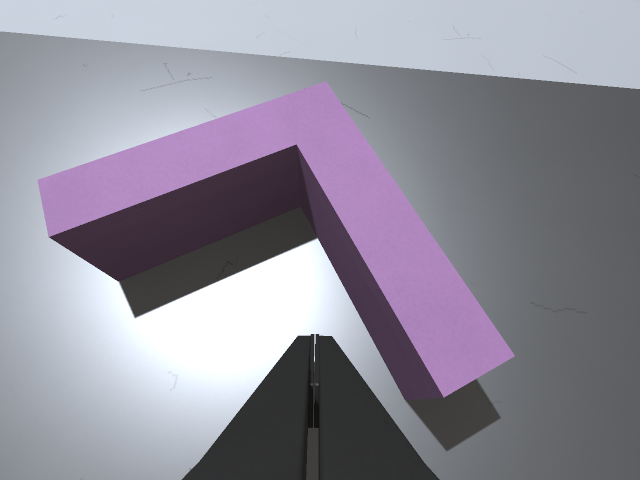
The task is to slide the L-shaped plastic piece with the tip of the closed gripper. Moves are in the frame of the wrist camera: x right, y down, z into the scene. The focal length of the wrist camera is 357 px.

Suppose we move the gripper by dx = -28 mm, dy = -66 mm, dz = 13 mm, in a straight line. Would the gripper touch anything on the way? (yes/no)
yes
